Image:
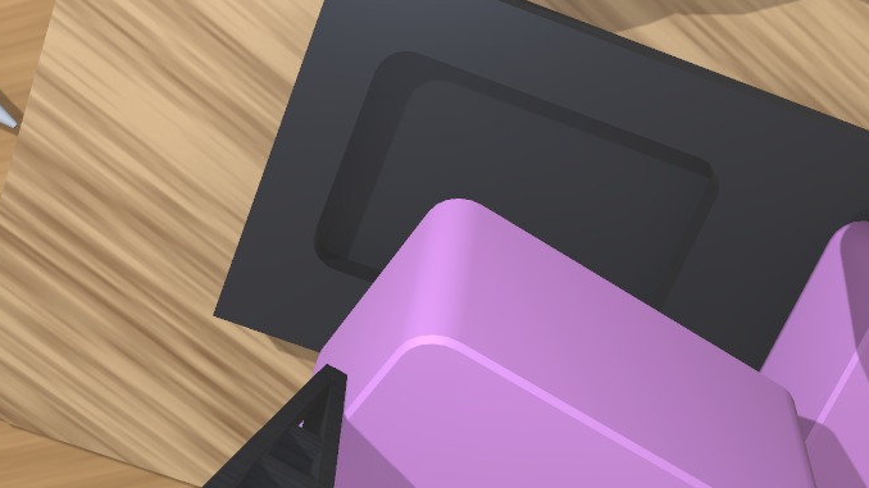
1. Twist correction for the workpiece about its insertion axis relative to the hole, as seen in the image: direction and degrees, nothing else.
counterclockwise 12°

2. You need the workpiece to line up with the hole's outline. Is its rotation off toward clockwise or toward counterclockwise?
It's off toward clockwise.

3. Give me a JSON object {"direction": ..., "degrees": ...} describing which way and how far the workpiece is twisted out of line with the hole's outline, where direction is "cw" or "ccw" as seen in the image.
{"direction": "cw", "degrees": 12}

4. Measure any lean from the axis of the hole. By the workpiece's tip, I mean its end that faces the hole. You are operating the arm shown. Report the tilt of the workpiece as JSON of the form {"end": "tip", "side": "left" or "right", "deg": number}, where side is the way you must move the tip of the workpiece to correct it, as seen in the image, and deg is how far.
{"end": "tip", "side": "left", "deg": 9}

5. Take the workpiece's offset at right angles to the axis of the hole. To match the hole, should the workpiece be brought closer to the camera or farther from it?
Closer

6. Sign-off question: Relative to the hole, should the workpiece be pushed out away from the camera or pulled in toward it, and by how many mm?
In toward the camera, 12.7 mm

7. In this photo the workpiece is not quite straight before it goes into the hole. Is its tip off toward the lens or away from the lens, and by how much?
Toward the lens, 10°

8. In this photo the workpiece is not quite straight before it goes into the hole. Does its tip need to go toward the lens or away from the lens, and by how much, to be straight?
Away from the lens, 10°

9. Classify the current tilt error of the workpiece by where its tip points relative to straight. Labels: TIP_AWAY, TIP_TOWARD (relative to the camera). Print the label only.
TIP_TOWARD
